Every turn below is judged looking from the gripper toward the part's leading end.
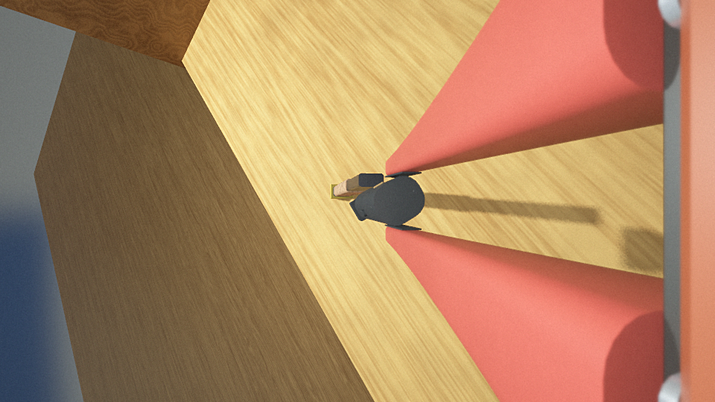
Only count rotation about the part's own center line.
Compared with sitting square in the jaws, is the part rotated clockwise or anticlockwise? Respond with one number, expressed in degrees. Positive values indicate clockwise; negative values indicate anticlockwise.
-31

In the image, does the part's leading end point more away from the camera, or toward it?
away
